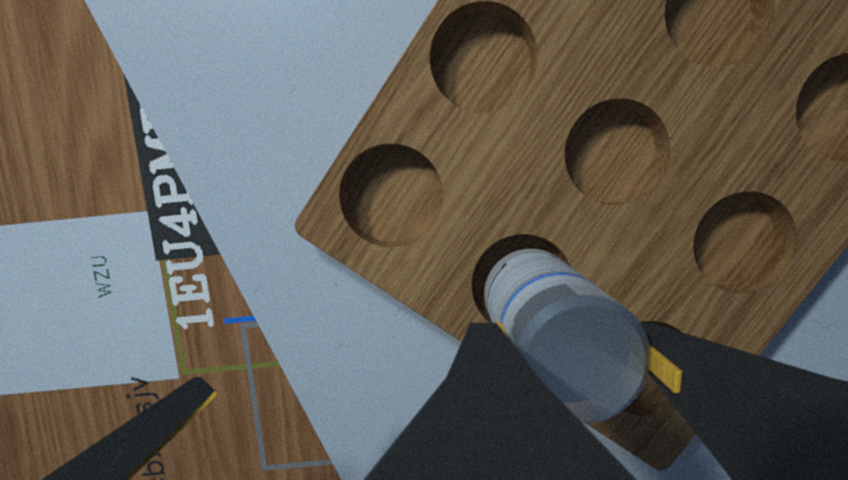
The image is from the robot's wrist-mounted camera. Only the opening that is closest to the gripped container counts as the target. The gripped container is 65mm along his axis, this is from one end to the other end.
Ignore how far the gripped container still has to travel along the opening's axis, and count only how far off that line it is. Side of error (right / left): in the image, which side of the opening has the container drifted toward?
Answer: Left

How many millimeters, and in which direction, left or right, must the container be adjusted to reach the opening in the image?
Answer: 3 mm, right

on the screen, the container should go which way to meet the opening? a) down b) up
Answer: a

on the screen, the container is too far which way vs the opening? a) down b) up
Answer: b
